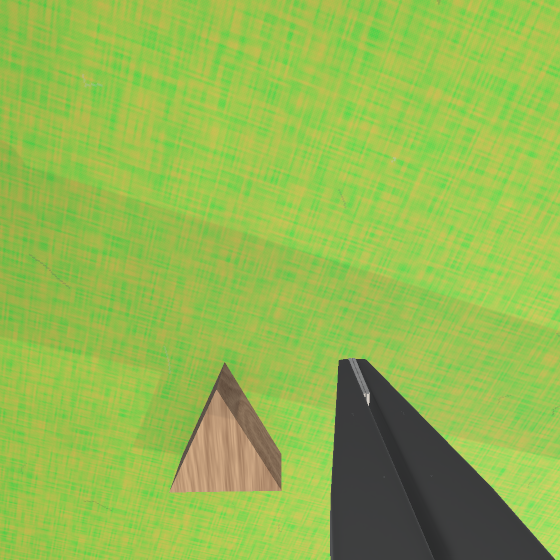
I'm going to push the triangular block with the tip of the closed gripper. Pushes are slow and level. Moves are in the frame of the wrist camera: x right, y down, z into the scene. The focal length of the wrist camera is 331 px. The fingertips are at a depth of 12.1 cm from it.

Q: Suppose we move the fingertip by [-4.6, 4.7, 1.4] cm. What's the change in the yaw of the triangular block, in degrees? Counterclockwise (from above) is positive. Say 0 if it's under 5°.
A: -34

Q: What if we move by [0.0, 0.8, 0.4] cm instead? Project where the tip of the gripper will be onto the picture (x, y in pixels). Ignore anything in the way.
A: [348, 382]

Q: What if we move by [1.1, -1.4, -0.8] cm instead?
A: [387, 329]
